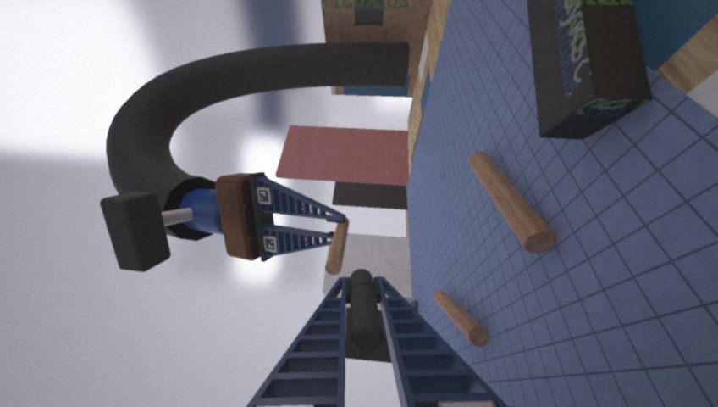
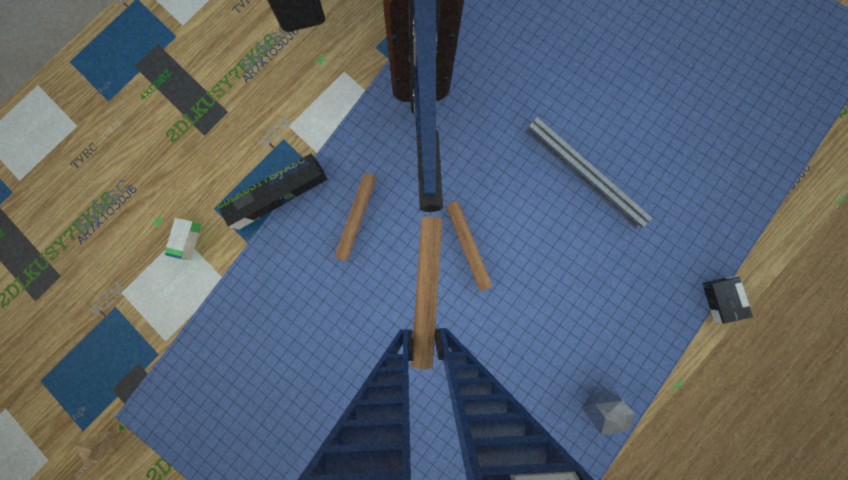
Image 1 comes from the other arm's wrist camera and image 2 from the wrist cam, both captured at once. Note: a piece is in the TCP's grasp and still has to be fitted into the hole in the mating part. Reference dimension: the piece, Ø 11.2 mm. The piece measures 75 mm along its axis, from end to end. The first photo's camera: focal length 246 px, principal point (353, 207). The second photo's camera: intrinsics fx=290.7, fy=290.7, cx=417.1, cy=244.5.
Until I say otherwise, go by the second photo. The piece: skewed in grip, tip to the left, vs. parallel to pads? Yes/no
No
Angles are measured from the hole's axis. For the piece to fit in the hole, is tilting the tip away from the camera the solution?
Yes
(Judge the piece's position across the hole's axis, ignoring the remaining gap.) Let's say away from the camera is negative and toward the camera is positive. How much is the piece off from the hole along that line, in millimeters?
+18.3 mm
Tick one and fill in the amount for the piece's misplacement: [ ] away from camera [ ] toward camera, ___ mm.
Toward camera, 18.3 mm
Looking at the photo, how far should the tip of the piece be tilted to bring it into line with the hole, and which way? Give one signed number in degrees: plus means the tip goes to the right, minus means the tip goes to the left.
-6.6°
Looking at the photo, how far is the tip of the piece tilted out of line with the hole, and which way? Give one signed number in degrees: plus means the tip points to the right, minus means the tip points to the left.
6.6°
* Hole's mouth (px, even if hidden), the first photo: (361, 278)
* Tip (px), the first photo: (333, 268)
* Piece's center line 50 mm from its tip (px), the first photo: (340, 234)
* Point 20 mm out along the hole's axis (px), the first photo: (359, 263)
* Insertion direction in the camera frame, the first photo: [0.02, 0.25, -0.97]
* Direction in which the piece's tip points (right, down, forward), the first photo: [-0.06, 0.36, -0.93]
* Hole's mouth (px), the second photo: (431, 208)
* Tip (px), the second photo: (431, 218)
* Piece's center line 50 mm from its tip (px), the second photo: (425, 314)
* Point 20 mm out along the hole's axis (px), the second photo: (433, 241)
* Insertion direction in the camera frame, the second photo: [-0.04, -0.98, 0.19]
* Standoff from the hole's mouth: 11.7 mm
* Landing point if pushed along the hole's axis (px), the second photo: (430, 198)
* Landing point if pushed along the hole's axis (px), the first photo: (332, 277)
